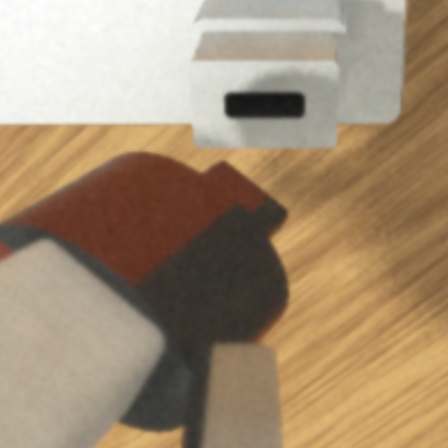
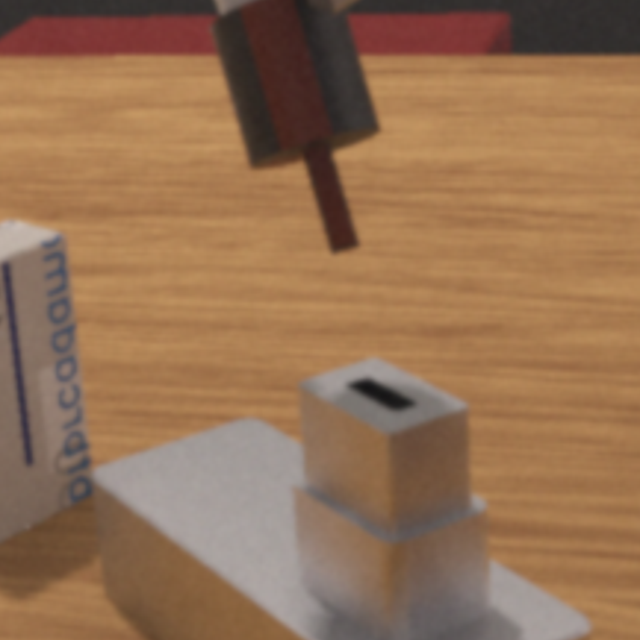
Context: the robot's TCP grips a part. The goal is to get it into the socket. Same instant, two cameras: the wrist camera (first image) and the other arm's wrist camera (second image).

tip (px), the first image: (250,194)
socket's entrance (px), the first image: (264,105)
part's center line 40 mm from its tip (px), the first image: (53,353)
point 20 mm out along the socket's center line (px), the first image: (257,158)
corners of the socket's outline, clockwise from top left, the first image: (222,91), (305,91), (305,118), (224,118)
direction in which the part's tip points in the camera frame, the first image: [0.43, -0.40, 0.81]
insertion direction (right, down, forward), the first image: [0.00, -0.46, 0.89]
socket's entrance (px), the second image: (381,394)
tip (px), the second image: (345,250)
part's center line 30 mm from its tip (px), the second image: (285,47)
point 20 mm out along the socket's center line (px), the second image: (373,265)
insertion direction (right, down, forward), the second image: [0.09, 0.95, 0.31]
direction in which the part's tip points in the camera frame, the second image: [0.27, 0.96, -0.09]
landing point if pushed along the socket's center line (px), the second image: (355,399)
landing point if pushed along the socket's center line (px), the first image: (259,128)
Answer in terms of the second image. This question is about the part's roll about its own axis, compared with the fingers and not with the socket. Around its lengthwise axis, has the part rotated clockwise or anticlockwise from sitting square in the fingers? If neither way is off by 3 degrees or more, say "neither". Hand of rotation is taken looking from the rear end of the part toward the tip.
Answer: clockwise
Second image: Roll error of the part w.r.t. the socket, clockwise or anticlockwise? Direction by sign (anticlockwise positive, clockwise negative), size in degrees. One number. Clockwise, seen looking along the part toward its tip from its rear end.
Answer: -29.9
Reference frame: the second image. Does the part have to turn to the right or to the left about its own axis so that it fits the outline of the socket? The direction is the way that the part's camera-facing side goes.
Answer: right
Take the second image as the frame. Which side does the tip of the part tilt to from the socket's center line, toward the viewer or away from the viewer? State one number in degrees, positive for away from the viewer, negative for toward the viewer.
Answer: -22.1
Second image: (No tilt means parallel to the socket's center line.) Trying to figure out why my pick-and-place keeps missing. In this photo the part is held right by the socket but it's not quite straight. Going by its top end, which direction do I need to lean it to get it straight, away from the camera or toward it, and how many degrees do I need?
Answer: Toward the camera, 22.1°
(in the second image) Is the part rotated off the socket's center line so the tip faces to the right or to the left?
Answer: right
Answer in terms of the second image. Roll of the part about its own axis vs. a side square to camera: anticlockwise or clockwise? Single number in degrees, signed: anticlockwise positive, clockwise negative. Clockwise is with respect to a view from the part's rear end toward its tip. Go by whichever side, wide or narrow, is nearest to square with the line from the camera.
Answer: 1.6
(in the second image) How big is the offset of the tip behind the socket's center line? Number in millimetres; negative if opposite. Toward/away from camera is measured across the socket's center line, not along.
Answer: -1.5
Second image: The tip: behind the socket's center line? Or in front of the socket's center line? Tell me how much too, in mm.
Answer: in front, 1.5 mm
